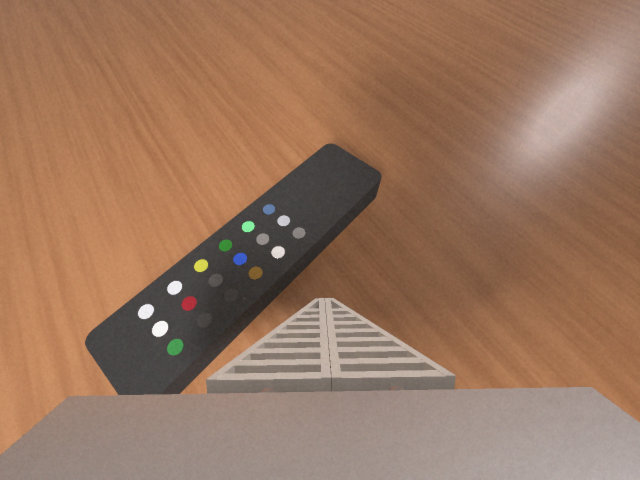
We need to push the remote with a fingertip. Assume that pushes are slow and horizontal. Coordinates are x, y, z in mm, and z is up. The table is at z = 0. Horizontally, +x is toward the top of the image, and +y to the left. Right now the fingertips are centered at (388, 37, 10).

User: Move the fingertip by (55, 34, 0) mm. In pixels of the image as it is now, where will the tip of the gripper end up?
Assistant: (267, 223)

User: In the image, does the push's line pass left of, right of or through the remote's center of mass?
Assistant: Right of it

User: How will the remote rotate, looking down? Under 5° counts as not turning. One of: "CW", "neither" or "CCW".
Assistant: CCW
